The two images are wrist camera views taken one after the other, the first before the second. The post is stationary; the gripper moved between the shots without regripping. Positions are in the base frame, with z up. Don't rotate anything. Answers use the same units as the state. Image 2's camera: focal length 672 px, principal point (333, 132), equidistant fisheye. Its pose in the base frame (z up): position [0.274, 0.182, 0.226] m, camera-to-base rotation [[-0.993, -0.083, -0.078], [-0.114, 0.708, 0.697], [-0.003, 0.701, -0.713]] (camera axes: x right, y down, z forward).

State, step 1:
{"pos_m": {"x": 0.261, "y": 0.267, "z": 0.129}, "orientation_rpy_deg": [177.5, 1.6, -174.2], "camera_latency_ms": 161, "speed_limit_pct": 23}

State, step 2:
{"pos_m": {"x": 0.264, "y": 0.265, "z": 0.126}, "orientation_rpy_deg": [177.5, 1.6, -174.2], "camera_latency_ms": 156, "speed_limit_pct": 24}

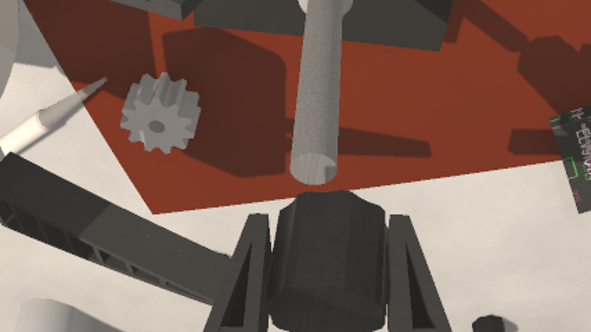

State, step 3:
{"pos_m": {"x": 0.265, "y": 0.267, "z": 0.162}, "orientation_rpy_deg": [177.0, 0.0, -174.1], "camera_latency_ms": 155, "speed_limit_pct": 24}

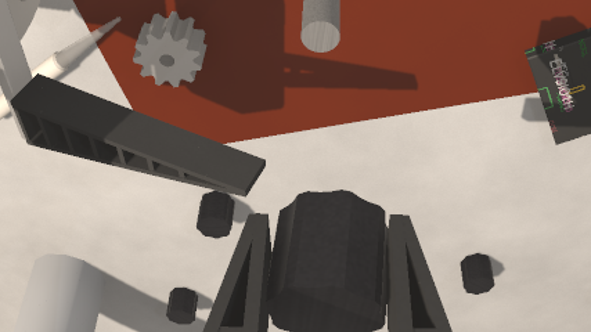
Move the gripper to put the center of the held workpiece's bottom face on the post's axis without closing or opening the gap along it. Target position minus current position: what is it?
{"x": 0.003, "y": -0.002, "z": 0.000}
